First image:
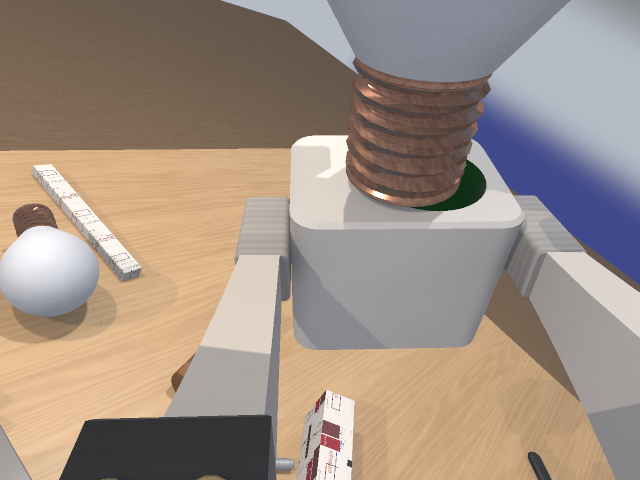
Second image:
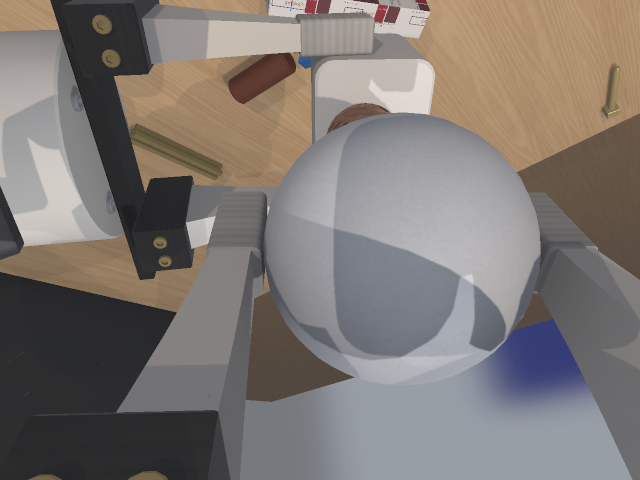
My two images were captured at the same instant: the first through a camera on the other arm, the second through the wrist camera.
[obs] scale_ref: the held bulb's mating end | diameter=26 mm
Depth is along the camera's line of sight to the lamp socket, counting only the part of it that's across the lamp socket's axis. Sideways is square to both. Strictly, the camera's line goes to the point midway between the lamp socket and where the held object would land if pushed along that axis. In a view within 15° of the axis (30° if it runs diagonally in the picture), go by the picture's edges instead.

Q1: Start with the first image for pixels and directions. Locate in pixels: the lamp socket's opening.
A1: (425, 174)
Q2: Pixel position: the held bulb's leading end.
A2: (401, 174)
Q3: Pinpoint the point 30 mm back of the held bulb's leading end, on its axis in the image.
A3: (428, 30)
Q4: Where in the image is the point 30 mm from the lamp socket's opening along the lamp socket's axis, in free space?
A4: (454, 35)
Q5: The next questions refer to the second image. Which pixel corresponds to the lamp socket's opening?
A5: (368, 154)
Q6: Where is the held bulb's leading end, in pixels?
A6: (363, 139)
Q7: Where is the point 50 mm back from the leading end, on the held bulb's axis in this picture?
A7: (387, 223)
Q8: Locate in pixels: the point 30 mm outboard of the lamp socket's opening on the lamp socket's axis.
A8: (382, 198)
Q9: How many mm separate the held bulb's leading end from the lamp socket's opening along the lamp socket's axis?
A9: 1.5 mm
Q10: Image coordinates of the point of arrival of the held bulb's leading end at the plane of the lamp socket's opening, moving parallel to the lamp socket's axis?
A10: (362, 137)
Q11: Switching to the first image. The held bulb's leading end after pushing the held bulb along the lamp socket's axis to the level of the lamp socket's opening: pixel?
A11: (400, 180)
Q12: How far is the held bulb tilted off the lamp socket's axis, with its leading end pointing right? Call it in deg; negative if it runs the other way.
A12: -1
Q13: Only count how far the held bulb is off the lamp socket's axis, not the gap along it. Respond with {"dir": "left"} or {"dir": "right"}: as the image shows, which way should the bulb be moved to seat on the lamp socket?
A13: {"dir": "right"}
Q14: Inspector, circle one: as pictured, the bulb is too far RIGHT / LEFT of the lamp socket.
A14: Left
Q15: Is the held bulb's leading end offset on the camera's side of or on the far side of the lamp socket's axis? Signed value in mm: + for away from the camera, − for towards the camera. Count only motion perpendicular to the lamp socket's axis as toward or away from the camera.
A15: -3.9
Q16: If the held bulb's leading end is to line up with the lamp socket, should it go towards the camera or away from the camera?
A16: Away
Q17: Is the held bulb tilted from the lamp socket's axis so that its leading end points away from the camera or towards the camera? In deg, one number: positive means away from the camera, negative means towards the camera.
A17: 0
